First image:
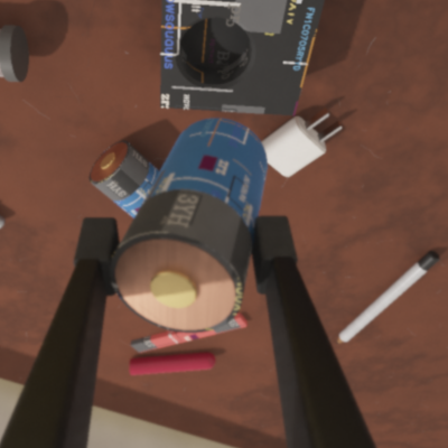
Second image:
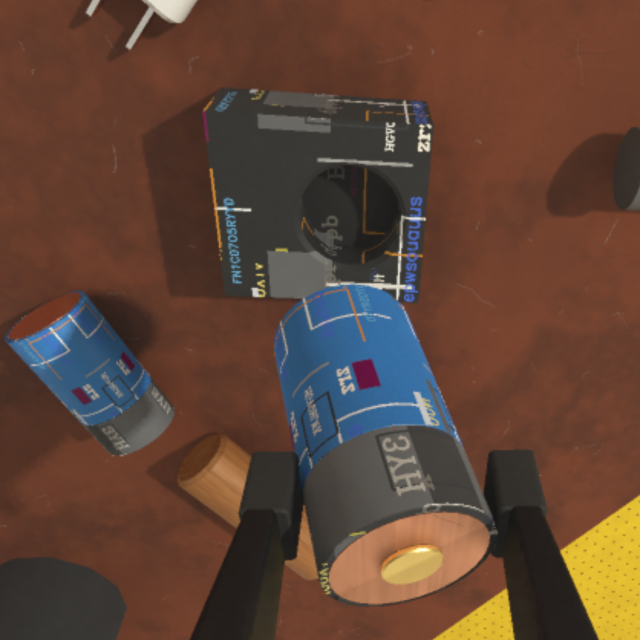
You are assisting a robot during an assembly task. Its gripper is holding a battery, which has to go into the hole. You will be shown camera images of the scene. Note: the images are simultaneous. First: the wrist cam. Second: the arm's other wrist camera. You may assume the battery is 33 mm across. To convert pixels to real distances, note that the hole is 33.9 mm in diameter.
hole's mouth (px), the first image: (215, 54)
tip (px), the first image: (220, 161)
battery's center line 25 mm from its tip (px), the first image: (205, 202)
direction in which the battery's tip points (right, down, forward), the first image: [0.21, -0.55, 0.81]
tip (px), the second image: (343, 340)
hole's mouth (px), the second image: (350, 219)
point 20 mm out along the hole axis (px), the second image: (348, 244)
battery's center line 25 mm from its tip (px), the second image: (366, 415)
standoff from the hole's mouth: 75.6 mm
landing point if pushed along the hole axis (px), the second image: (350, 219)
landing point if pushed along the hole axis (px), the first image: (214, 54)
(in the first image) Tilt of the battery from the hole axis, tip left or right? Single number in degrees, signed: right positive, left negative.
+11.8
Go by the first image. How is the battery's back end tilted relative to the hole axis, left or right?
left
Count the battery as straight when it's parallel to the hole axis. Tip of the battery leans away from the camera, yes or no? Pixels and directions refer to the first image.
Yes
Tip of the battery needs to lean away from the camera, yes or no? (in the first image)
No
